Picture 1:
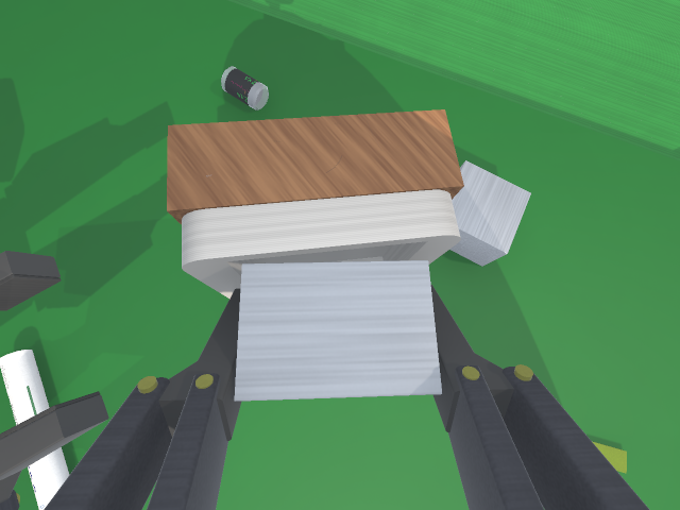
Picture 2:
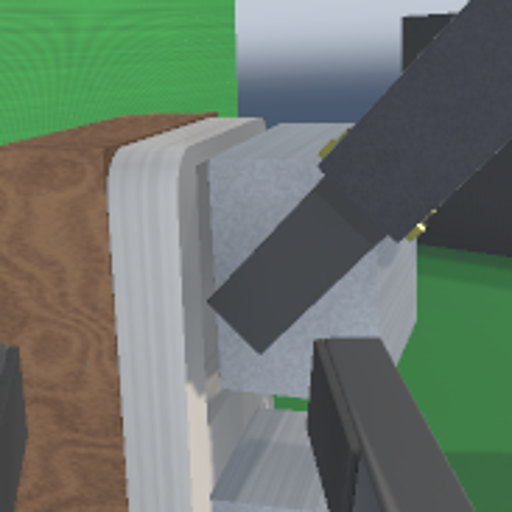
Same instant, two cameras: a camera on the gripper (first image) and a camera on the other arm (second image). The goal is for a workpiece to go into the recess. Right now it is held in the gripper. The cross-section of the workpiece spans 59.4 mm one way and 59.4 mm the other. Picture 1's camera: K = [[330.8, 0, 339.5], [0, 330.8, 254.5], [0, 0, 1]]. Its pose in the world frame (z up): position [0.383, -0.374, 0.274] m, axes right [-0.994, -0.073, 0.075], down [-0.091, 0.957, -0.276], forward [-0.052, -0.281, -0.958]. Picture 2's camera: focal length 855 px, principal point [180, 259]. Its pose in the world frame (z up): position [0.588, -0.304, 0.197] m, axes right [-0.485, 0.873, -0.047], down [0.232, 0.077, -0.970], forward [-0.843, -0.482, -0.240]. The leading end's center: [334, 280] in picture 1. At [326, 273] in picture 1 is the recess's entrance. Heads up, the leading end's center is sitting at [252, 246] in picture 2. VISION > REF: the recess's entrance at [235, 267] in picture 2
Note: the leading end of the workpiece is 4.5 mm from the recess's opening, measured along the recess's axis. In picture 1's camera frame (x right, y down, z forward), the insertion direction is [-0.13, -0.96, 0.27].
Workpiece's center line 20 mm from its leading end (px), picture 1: [335, 331]
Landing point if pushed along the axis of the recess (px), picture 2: [236, 245]
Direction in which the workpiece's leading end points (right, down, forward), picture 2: [-0.92, -0.05, 0.40]
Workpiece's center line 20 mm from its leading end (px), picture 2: [323, 249]

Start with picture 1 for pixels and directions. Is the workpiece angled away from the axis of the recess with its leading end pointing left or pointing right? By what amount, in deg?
6° right

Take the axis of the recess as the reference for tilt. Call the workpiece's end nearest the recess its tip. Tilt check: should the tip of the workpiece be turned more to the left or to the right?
left

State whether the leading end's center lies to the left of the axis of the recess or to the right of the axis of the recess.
Right

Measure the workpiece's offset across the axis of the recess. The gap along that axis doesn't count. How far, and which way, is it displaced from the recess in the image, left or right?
2.9 mm right
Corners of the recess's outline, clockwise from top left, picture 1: [226, 261], [428, 241], [386, 280], [259, 295]
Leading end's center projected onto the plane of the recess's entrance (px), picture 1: [333, 269]

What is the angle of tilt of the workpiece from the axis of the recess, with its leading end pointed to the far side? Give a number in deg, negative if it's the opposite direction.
1

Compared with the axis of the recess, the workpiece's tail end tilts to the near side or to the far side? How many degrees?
1° to the near side

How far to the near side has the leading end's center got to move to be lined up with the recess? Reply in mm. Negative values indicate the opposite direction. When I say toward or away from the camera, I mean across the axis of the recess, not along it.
-5.6

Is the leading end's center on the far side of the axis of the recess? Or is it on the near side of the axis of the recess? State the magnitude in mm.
5.6 mm to the near side
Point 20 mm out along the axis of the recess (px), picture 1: [332, 321]
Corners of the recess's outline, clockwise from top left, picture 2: [196, 165], [258, 134], [263, 341], [207, 429]
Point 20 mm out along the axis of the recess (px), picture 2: [307, 270]
